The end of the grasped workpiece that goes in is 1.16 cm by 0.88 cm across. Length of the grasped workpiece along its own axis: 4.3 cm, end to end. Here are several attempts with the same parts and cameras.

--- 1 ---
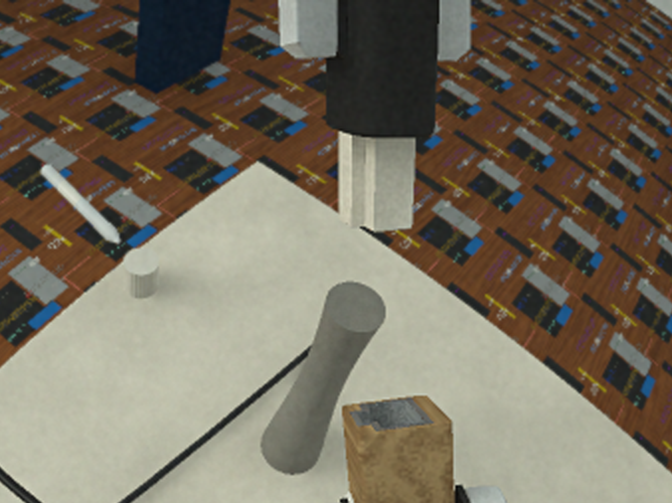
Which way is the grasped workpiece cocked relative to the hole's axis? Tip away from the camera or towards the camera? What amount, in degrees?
away, 13°
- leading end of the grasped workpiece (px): (376, 221)
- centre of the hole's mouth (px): (394, 413)
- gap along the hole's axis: 31.4 mm

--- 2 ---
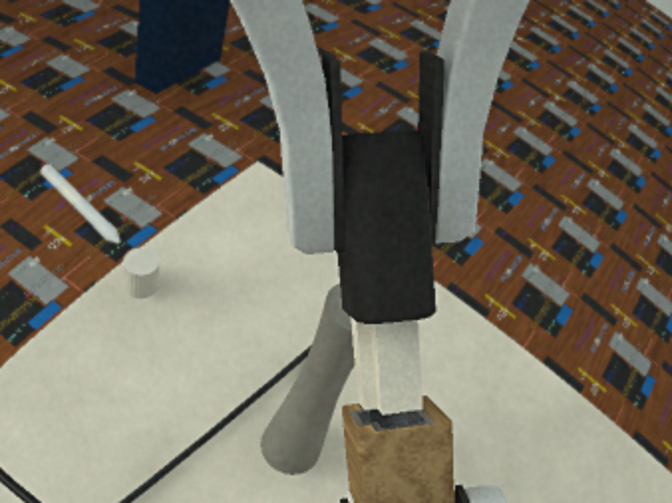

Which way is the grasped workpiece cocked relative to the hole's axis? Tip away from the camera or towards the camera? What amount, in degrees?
0°
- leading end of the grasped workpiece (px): (393, 402)
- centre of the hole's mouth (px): (394, 413)
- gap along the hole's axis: 1.9 mm

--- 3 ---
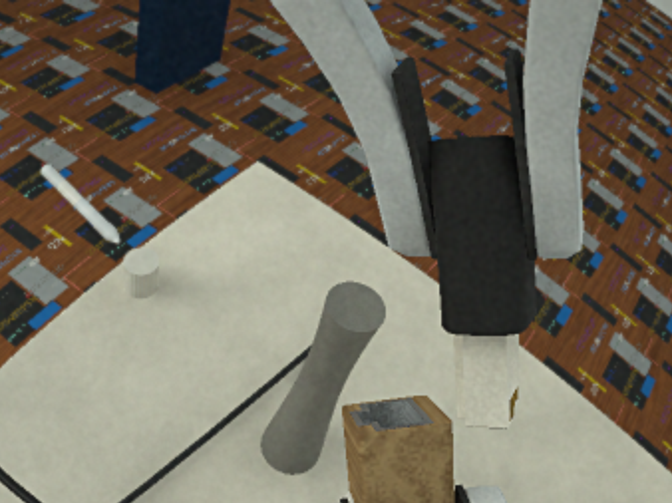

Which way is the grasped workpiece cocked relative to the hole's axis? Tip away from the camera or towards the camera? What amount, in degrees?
away, 1°
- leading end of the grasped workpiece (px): (494, 415)
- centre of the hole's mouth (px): (394, 413)
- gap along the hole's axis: 0.3 mm

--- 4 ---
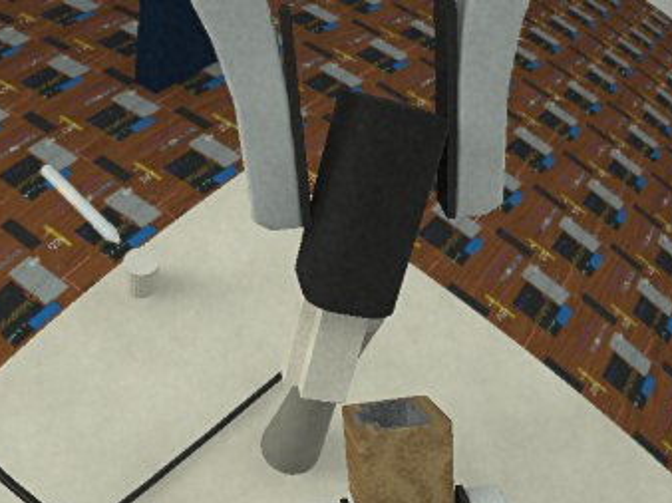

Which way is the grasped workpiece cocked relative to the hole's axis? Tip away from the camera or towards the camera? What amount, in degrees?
away, 12°
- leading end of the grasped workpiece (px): (317, 382)
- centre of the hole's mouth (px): (394, 413)
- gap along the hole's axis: 8.4 mm

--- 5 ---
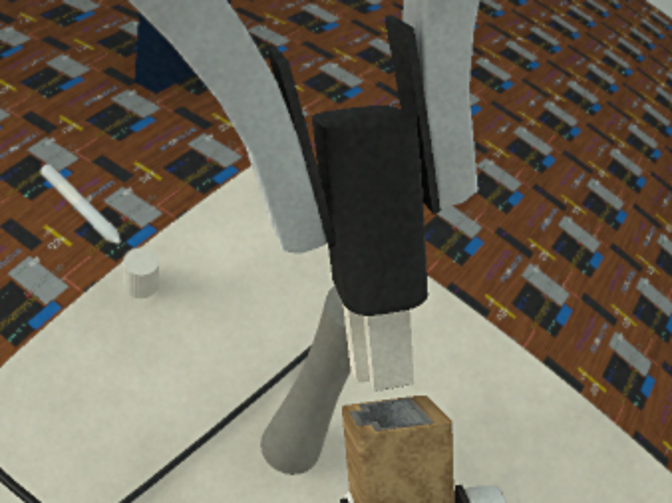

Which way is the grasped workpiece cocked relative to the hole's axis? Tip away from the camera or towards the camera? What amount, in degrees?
away, 17°
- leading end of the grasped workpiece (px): (385, 371)
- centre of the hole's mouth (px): (394, 413)
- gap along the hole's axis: 6.3 mm

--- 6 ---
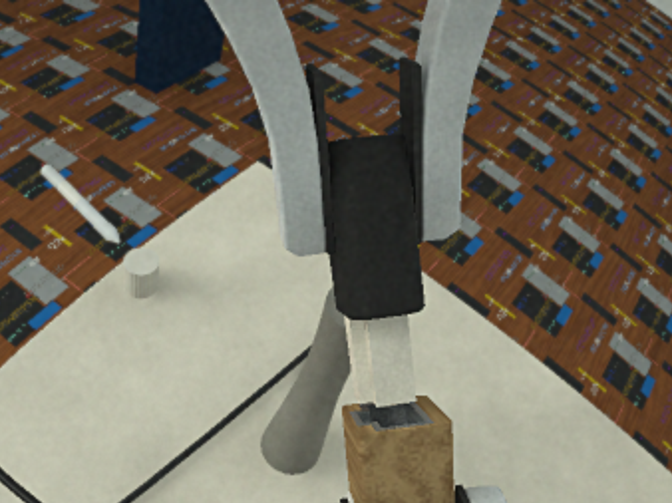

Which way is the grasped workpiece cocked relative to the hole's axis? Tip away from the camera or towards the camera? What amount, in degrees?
towards, 1°
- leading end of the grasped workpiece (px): (388, 396)
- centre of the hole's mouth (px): (394, 413)
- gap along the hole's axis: 1.7 mm

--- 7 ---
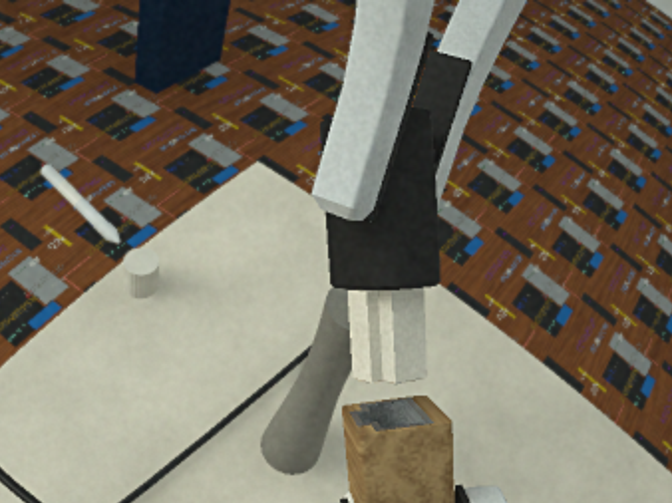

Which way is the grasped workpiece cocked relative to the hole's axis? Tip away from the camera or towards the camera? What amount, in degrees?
towards, 3°
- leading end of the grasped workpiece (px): (389, 376)
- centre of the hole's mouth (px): (394, 413)
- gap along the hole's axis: 5.9 mm

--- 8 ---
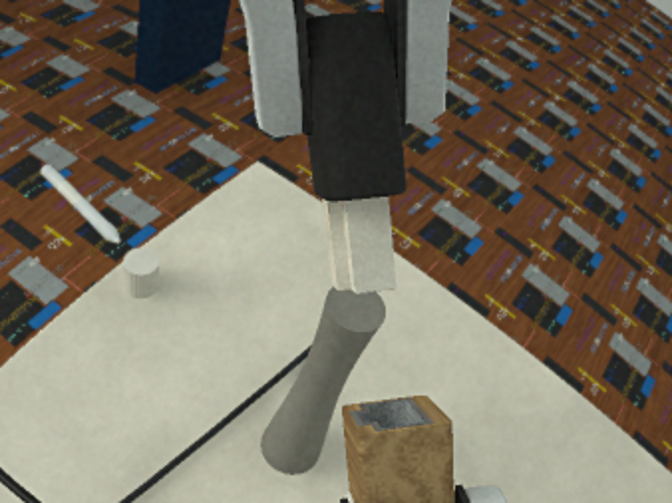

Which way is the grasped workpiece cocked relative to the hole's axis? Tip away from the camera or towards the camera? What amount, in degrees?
away, 6°
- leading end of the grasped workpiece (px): (368, 284)
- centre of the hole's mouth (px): (394, 413)
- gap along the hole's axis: 21.2 mm
